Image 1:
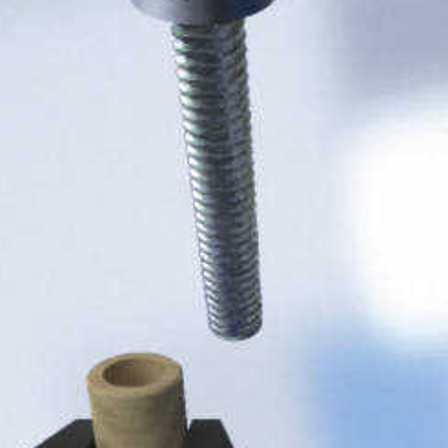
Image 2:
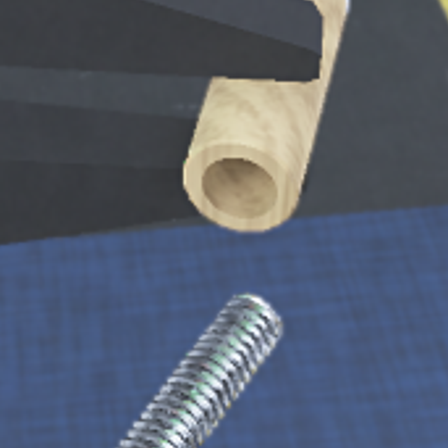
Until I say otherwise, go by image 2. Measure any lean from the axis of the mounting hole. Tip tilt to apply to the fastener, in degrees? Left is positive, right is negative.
+18°
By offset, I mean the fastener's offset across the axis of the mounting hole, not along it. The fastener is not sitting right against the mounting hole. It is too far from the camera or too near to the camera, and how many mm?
Too far from the camera, by 13.7 mm.
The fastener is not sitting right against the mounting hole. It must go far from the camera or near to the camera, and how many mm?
Near to the camera, by 13.7 mm.
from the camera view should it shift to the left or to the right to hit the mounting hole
to the left
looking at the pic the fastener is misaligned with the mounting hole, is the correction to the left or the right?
to the left
